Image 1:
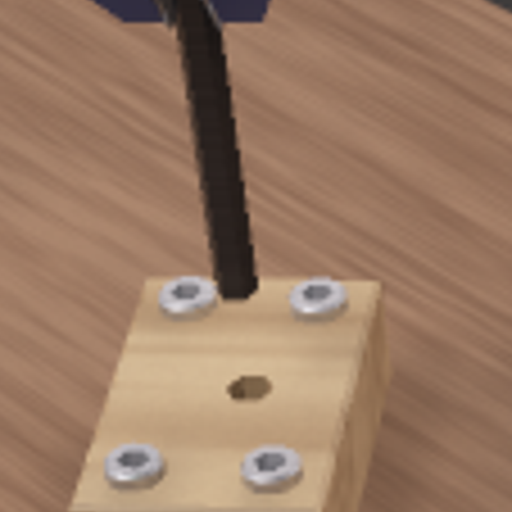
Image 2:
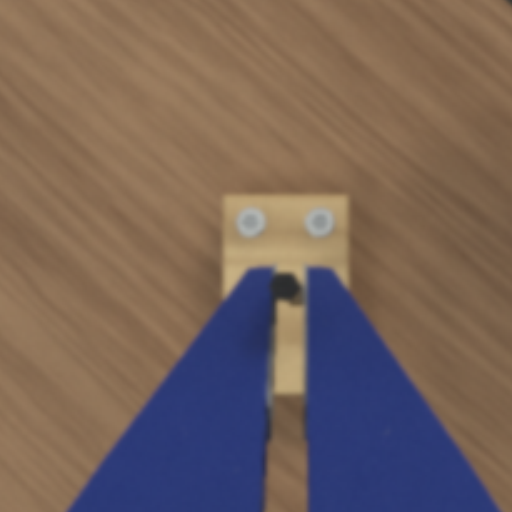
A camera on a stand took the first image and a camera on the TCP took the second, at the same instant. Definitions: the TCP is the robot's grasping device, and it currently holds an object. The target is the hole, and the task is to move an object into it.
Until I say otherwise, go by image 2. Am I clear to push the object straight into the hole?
Yes. It's lined up and straight, so guide it straight in.
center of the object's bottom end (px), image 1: (237, 292)
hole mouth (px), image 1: (249, 388)
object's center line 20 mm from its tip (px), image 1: (211, 114)
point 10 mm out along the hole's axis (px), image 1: (238, 304)
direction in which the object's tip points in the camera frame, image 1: [0.08, 0.75, 0.66]
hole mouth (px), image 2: (296, 294)
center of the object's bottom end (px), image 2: (295, 292)
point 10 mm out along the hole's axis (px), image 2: (295, 293)
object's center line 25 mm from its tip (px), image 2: (291, 290)
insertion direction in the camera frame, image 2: [0.00, 0.13, 0.99]
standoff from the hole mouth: 11.3 mm
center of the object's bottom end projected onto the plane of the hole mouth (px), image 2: (296, 293)
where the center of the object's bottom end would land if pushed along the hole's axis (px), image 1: (250, 387)
